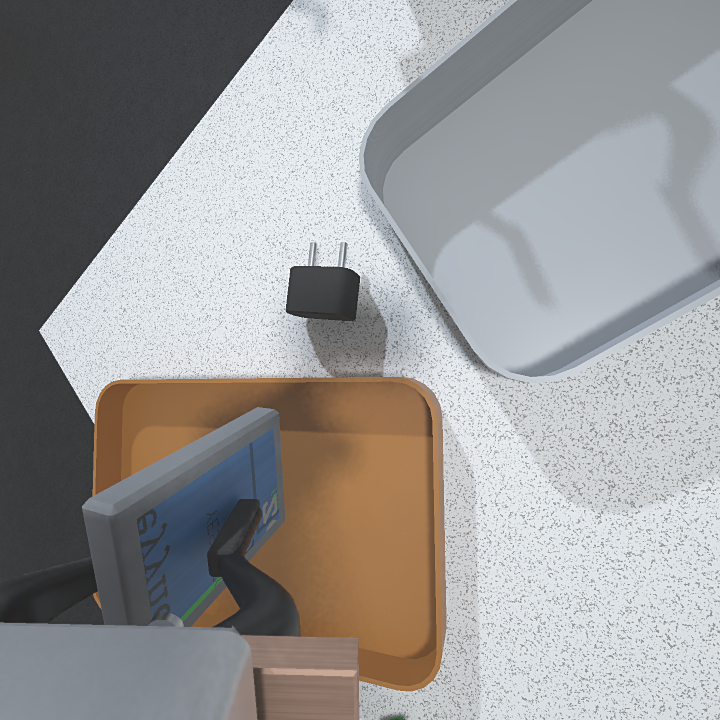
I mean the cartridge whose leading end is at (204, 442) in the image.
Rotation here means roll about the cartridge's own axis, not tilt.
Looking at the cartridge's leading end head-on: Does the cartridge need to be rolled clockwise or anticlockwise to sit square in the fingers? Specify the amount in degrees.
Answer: Anticlockwise, 18°
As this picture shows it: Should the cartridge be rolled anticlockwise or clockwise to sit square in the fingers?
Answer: Anticlockwise
